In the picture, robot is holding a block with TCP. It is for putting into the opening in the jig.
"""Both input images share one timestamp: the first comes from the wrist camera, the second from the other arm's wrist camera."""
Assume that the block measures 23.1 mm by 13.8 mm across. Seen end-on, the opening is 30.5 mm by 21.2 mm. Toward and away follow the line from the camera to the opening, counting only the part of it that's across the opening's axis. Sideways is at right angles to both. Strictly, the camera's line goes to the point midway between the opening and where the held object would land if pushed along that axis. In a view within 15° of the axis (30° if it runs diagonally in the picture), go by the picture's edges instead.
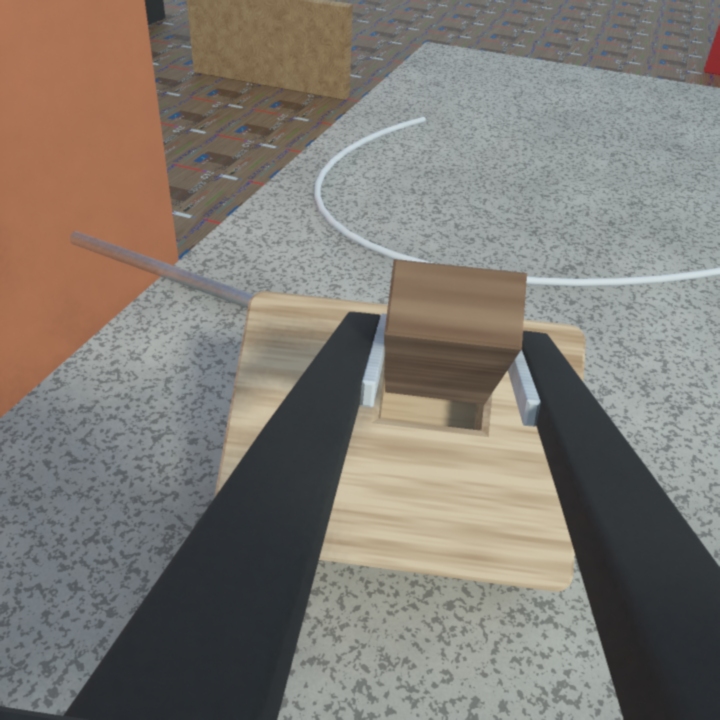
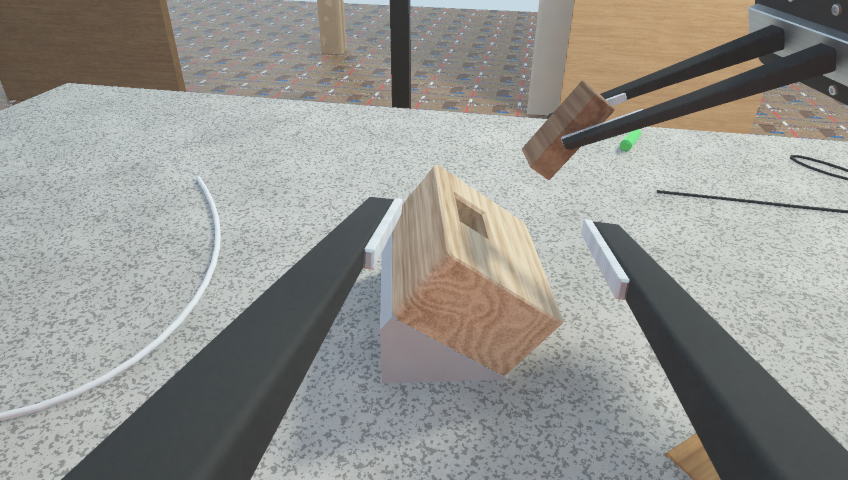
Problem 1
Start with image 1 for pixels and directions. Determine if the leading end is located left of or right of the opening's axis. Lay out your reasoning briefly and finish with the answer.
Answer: Leading end at (437, 370), opening at (433, 388)
Gap along the axis ≈ 44.7 mm
Pushed straight in, it lands at (427, 406)
Its miss has a component of 7.0 px left
Scale that way ≈ 3.4 px/mm
Offset = 7.0 / 3.4 = 2.1 mm
Answer: left
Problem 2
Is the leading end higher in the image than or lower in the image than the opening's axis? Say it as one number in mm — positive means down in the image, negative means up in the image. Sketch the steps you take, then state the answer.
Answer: Leading end at (437, 370), opening at (433, 388)
Gap along the axis ≈ 44.7 mm
Pushed straight in, it lands at (427, 406)
Its miss has a component of 18.5 px down in the image
Scale that way ≈ 3.33 px/mm
Offset = 18.5 / 3.33 = 5.6 mm
Answer: 5.6
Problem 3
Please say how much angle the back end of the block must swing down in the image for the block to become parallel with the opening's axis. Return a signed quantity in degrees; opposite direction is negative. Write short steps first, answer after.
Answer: Leading end at (437, 370)
30 mm back along its center line: (447, 332)
If it were straight, that would be at (447, 332)
The difference has a component of 0.0 px up in the image
At about 4.95 px/mm, that's 0.0 / 4.95 = 0.0 mm
Its back end leans asin(0.0 / 30) = 0° that way
Answer: 0
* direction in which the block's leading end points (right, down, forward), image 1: [0.04, 0.25, 0.97]
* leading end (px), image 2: (534, 164)
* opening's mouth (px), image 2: (473, 216)
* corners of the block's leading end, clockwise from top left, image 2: (521, 150), (538, 162), (547, 180), (530, 167)
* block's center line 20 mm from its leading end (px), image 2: (560, 136)
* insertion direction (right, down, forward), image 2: [-0.60, 0.69, 0.40]
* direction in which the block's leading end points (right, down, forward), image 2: [-0.60, 0.69, 0.40]
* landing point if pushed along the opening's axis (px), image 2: (481, 222)
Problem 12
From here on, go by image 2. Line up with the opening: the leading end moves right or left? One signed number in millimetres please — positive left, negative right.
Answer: 5.8
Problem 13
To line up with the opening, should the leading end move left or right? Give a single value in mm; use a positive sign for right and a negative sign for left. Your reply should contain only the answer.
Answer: -5.8
